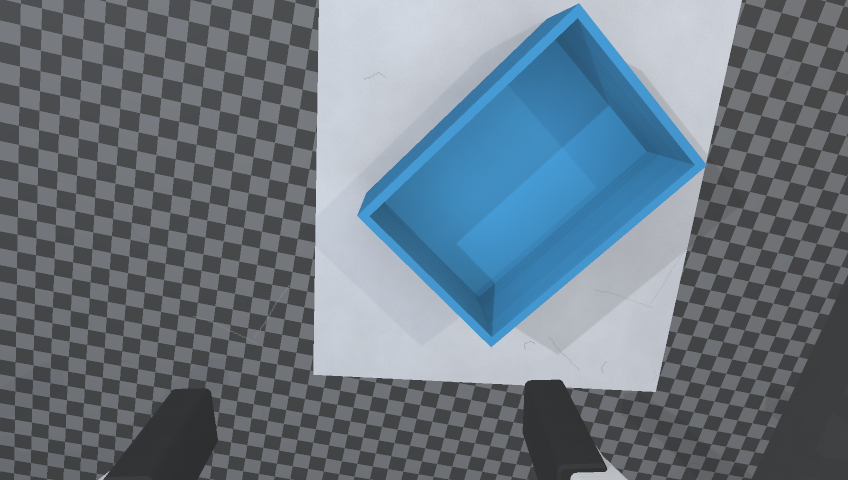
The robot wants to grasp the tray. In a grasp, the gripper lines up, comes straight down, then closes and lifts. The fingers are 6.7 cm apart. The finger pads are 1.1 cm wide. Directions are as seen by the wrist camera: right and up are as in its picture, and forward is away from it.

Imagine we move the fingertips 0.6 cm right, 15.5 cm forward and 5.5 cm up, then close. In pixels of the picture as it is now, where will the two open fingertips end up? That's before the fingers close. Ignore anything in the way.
(346, 206) and (477, 204)

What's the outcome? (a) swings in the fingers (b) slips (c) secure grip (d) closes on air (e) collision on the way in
c
